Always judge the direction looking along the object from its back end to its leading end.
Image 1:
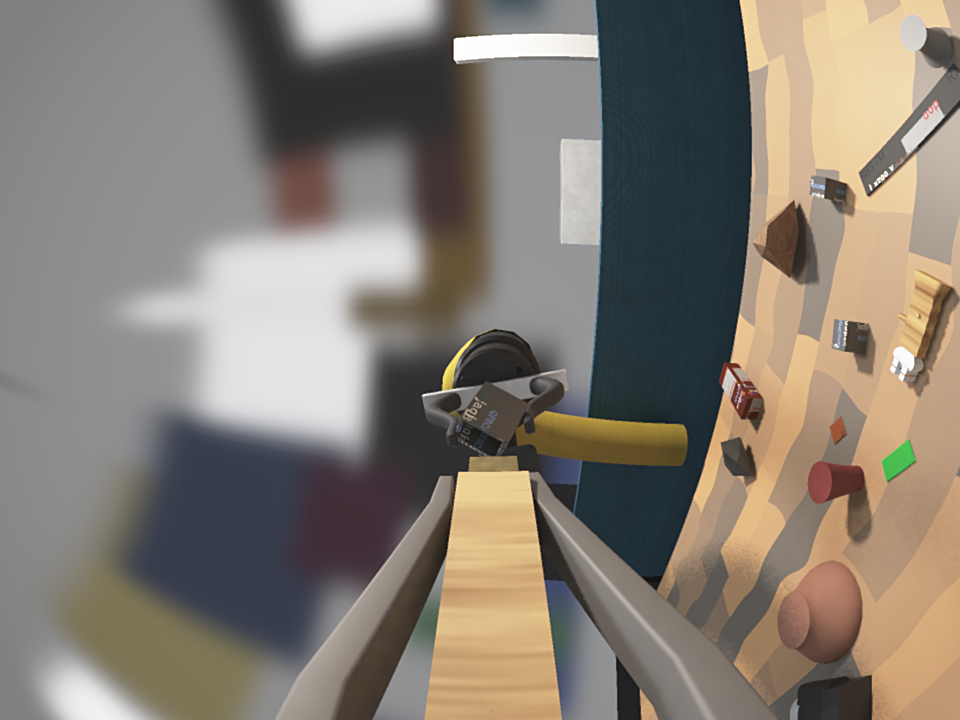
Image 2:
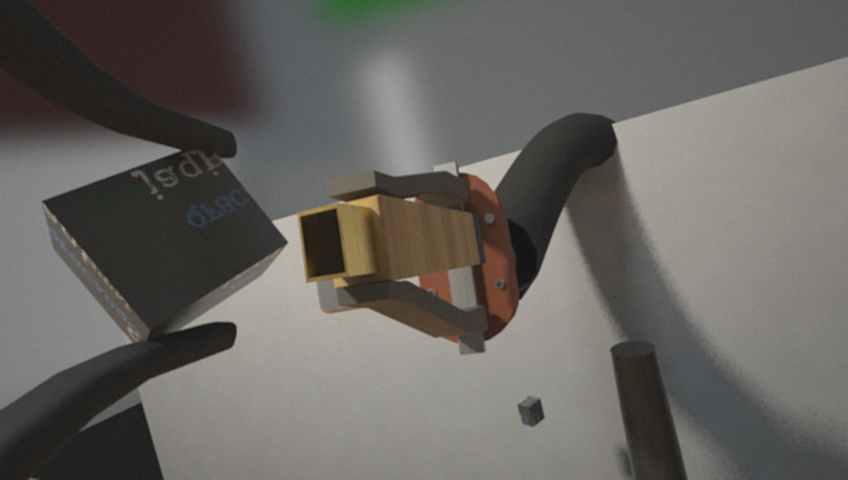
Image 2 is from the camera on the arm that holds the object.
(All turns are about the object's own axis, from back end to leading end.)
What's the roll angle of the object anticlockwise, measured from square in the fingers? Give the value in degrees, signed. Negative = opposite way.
26
